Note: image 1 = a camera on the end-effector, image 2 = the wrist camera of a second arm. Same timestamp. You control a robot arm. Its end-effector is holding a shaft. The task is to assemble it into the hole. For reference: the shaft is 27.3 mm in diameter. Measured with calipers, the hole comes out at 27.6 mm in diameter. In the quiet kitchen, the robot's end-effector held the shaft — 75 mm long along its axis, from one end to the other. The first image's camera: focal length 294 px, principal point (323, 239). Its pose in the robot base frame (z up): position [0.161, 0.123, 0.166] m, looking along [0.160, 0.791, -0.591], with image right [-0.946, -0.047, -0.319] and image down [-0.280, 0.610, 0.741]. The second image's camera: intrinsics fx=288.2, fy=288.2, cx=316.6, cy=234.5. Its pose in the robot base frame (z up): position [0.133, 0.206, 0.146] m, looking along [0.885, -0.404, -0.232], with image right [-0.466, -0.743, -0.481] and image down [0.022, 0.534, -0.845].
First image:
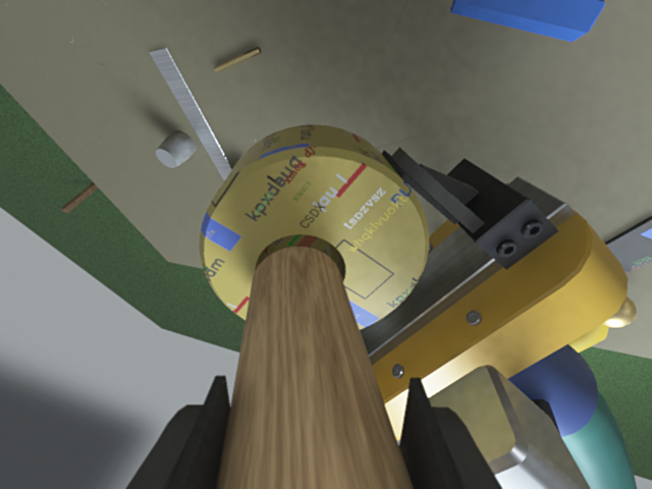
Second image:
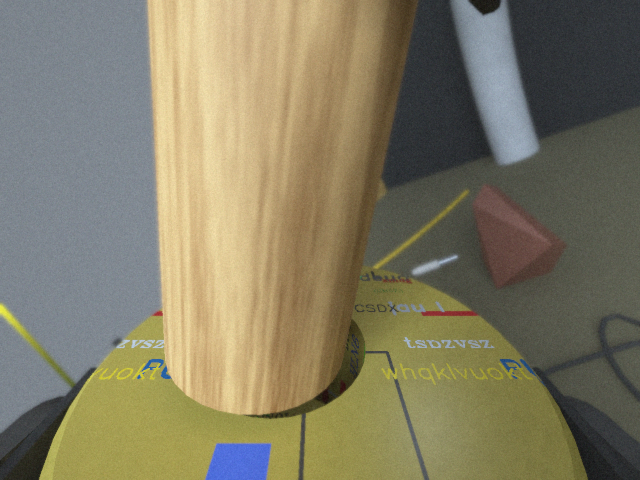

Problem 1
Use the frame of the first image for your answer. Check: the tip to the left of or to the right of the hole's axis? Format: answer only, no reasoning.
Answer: Left

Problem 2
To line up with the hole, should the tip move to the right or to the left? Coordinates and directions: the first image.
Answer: Right

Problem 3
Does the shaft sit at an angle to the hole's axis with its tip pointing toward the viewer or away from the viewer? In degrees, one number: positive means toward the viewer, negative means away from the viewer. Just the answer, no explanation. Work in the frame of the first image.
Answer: -7

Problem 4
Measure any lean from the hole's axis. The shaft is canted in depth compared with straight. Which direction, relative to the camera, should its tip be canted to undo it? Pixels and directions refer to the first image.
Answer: Toward the camera

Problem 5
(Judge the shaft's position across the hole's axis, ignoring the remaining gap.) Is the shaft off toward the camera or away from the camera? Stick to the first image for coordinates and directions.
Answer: away from the camera

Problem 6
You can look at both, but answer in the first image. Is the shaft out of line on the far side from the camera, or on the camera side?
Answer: On the far side from the camera, 4 mm.
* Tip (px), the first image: (297, 286)
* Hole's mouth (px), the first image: (301, 273)
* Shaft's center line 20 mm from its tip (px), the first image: (301, 332)
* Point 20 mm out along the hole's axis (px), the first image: (300, 323)
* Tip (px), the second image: (260, 336)
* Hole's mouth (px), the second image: (282, 341)
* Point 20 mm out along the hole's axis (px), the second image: (277, 229)
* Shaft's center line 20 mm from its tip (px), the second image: (270, 218)
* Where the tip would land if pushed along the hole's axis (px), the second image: (261, 346)
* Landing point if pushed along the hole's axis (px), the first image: (297, 282)

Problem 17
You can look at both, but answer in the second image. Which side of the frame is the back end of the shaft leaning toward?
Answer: Right

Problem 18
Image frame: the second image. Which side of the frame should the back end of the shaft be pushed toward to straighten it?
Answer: Left
